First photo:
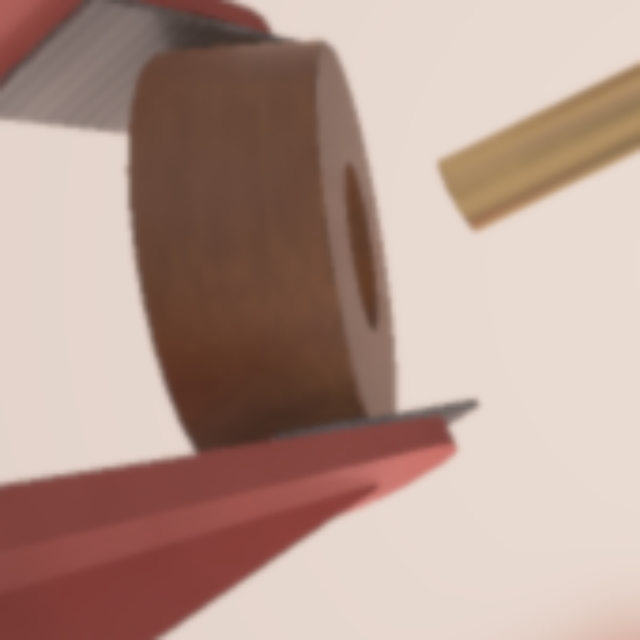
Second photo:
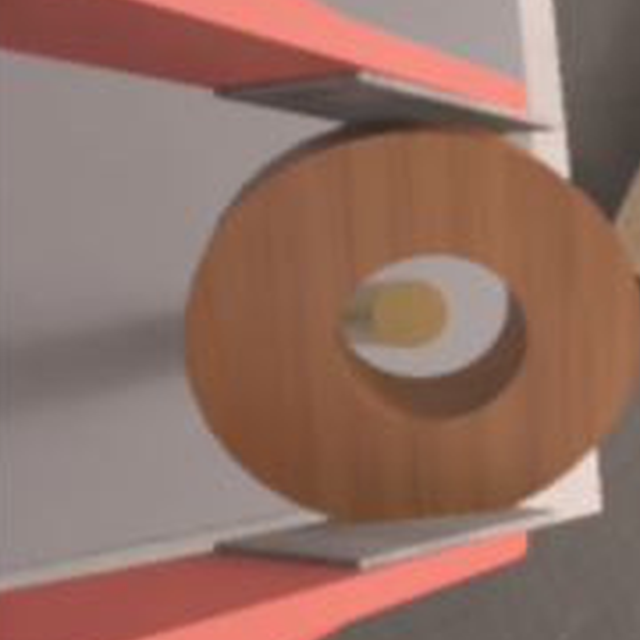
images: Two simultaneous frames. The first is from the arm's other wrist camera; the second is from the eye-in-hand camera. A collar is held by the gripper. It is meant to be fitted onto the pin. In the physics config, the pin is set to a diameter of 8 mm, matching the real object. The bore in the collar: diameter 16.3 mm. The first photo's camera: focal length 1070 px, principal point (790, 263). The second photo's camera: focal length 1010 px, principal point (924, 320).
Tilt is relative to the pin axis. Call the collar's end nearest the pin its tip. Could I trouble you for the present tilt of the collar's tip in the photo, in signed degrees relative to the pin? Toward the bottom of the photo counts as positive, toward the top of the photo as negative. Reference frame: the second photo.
-15°
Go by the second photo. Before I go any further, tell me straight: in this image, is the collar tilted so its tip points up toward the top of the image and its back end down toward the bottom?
Yes
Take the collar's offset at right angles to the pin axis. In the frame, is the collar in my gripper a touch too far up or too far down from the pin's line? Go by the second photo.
up
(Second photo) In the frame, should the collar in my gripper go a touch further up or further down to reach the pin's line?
down
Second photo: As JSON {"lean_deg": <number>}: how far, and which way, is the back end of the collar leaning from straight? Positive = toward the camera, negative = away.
{"lean_deg": 15}
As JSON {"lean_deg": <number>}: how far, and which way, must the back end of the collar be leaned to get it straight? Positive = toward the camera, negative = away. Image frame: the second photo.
{"lean_deg": -15}
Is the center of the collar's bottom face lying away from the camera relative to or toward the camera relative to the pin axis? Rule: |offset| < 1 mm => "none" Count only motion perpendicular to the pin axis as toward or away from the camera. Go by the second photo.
toward
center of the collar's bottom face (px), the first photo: (362, 246)
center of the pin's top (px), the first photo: (458, 196)
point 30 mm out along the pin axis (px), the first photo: (171, 337)
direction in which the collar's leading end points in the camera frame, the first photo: [0.96, -0.14, 0.25]
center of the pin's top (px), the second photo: (411, 313)
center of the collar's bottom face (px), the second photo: (424, 303)
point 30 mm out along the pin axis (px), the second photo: (526, 312)
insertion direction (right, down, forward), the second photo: [-0.71, 0.00, 0.70]
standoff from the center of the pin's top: 10 mm
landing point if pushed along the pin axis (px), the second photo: (392, 304)
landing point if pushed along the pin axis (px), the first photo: (455, 200)
